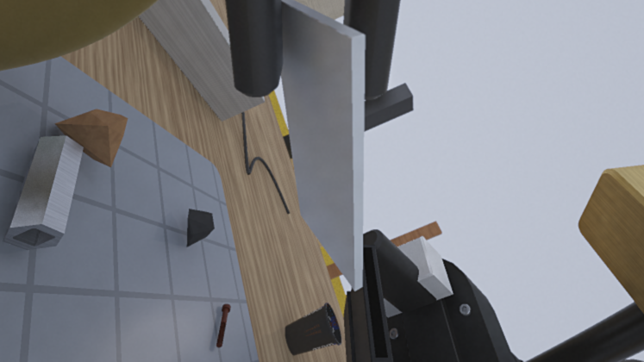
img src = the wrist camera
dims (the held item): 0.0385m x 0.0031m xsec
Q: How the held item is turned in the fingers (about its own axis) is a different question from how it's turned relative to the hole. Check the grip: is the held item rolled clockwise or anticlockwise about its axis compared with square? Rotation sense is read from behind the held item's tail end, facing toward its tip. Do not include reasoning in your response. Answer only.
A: anticlockwise
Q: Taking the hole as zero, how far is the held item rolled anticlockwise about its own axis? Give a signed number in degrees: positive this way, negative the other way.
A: +30
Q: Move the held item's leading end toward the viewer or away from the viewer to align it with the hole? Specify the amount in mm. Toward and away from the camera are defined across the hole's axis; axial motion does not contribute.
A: toward, 11 mm
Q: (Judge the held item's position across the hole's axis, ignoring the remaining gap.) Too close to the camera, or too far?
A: Too far.
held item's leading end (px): (328, 247)
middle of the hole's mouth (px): (373, 295)
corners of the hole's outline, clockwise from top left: (362, 247), (371, 247), (388, 357), (375, 357)
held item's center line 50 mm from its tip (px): (319, 140)
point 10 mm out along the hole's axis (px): (377, 279)
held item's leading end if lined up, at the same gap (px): (375, 285)
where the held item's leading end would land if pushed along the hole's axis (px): (327, 258)
